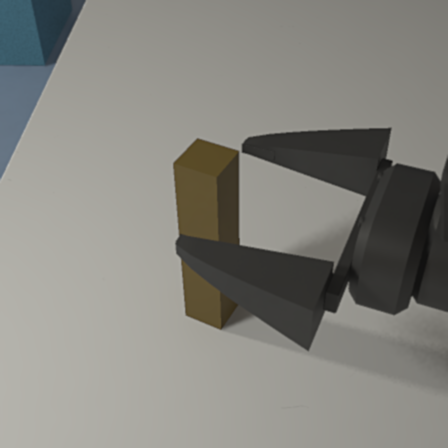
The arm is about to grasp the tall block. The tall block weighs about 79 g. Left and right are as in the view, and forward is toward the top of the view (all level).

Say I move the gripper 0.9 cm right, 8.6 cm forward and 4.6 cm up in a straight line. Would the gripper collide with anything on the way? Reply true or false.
false
